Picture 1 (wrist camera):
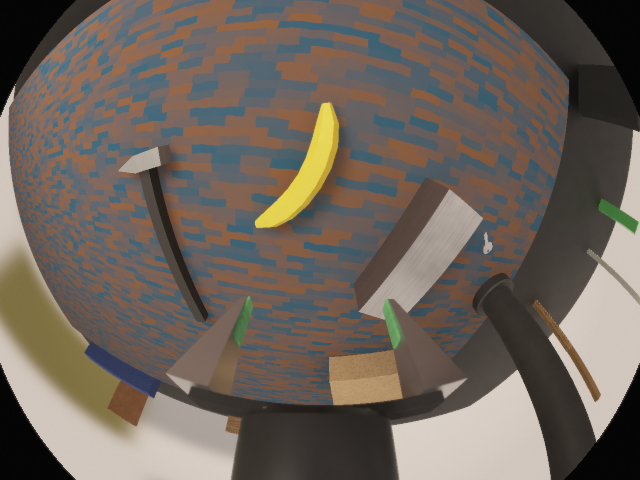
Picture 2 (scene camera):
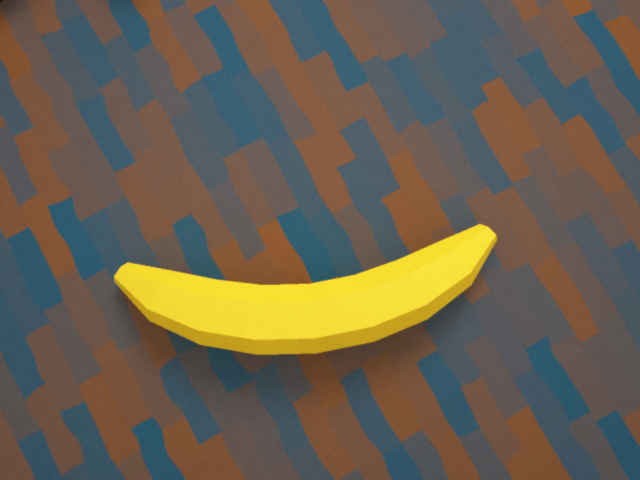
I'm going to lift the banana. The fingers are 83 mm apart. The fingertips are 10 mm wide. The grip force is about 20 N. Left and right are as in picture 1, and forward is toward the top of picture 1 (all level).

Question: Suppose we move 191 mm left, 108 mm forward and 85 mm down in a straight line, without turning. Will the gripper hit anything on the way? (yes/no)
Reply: no
